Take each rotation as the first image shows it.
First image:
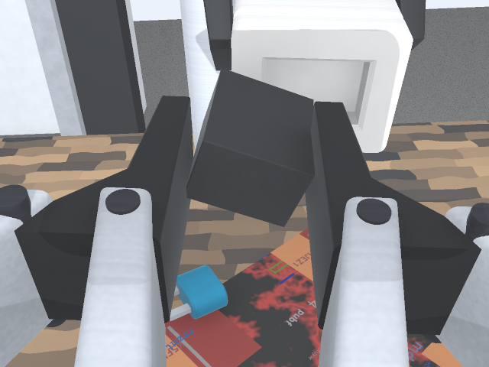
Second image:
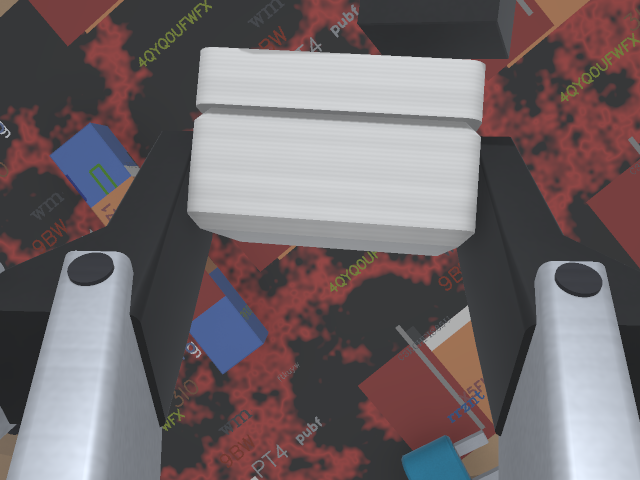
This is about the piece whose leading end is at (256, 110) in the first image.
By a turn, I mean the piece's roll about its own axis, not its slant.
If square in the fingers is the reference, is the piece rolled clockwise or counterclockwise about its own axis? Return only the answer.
clockwise
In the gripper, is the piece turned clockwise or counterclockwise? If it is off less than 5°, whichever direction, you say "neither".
clockwise
